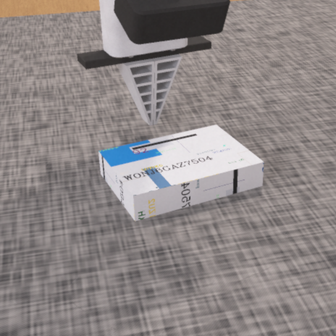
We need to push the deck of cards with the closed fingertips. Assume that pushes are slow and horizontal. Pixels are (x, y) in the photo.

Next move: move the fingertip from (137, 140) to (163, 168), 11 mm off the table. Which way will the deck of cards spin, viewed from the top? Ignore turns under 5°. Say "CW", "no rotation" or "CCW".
CCW
